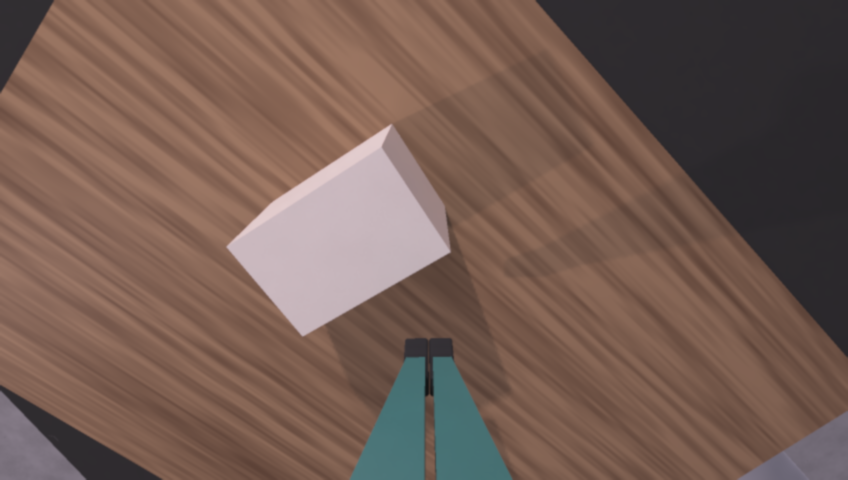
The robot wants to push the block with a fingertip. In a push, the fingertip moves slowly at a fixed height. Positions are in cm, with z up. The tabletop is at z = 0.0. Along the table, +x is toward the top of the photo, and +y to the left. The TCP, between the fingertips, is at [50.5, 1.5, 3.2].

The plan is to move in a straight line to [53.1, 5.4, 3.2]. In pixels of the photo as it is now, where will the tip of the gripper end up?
[308, 277]

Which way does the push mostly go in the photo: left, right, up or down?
left

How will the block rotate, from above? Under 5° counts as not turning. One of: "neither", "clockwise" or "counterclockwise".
clockwise
